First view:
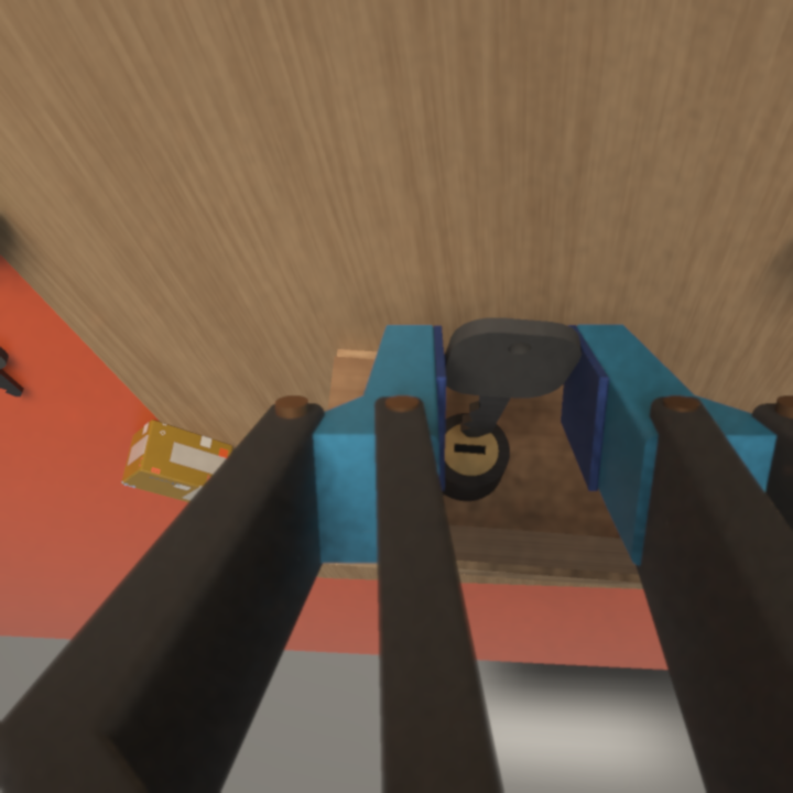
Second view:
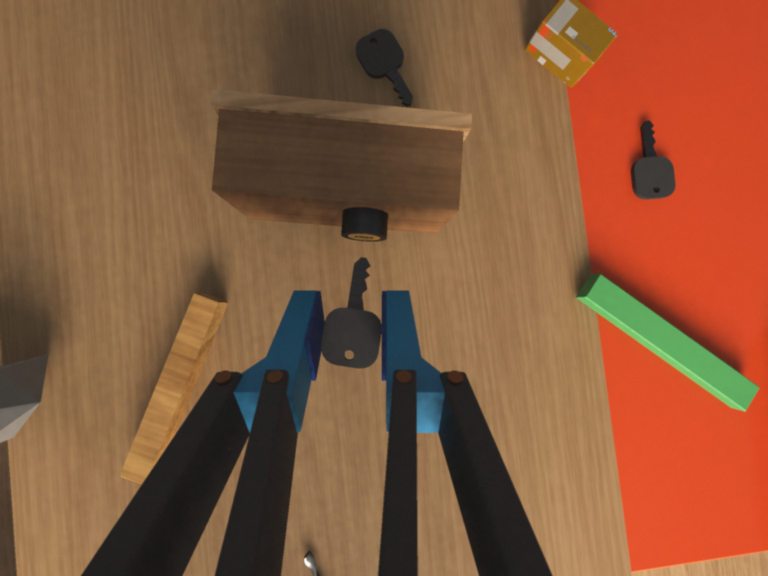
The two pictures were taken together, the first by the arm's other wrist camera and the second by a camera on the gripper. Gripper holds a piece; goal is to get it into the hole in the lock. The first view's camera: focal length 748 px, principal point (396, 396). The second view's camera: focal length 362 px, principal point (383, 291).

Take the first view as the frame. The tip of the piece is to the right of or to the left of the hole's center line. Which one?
left
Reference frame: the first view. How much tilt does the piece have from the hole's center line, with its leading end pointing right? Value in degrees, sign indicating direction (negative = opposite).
-5
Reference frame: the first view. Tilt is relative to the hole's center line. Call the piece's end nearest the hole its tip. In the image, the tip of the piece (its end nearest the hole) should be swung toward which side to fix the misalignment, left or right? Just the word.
right
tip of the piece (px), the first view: (471, 433)
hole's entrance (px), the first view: (469, 449)
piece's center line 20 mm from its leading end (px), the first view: (492, 392)
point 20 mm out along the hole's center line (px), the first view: (481, 411)
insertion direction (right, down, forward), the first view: [-0.04, 0.46, 0.89]
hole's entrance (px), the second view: (364, 237)
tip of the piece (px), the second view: (364, 257)
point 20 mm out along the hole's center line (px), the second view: (360, 285)
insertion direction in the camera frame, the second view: [0.07, -1.00, 0.05]
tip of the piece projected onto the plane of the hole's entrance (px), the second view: (365, 237)
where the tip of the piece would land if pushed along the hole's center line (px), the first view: (467, 448)
